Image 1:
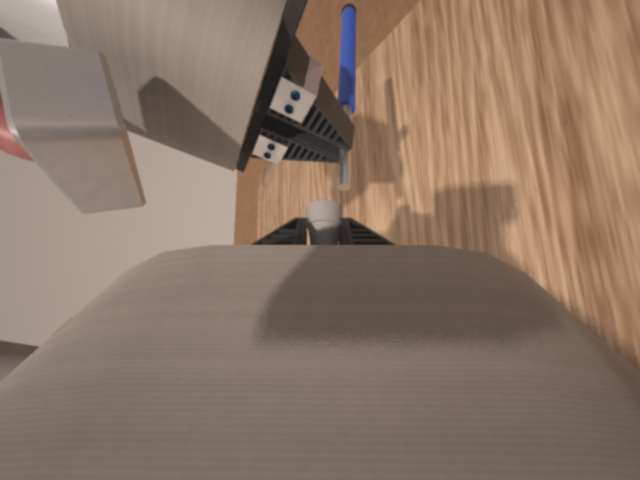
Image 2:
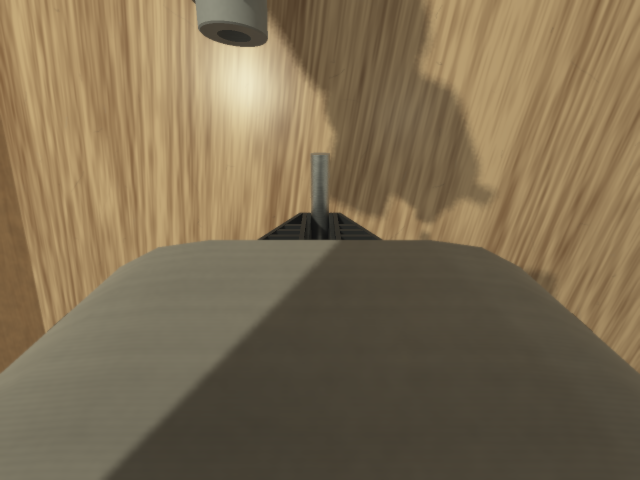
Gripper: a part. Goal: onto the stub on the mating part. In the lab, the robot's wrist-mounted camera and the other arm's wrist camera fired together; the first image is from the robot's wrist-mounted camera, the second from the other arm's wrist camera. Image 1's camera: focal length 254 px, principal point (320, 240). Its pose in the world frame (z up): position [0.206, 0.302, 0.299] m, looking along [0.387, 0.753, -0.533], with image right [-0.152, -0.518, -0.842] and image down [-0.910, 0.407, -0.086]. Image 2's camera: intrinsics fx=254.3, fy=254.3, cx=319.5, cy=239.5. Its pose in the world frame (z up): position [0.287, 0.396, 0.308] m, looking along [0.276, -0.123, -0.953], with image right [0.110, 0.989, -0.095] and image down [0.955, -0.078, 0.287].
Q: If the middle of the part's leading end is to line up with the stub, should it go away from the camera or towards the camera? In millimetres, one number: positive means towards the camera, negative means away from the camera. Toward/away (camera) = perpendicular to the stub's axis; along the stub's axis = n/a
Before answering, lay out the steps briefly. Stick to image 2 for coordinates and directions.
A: Image 2: leading end at (234, 36), stub at (320, 153)
Image 1: leading end at (324, 207), stub at (344, 187)
Let g be the gap along the axis, d the offset away from image 2's camera, and s the offset to the right in image 2
s ≈ -21.4 mm
In image 2 it looks 24.6 mm out along the axis: 0.99 g + 0.13 d + 0.02 s = 24.6
In image 1 it looks -7.9 mm across the axis (right is positive): 0.91 d - 0.41 s = -7.9
Solving: g = 27.7 mm, d = -18.3 mm
So: -18.3
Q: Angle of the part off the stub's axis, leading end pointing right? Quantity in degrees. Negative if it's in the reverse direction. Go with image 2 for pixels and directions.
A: -3
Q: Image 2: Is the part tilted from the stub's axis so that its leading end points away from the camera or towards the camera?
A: towards
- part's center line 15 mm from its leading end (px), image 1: (324, 242)
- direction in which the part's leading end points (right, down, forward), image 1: [0.00, -0.95, 0.30]
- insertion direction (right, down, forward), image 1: [0.06, -0.93, 0.37]
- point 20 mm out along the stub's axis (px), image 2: (320, 85)
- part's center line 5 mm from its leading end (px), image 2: (232, 7)
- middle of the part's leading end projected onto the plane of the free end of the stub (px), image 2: (249, 164)
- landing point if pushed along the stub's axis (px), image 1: (327, 153)
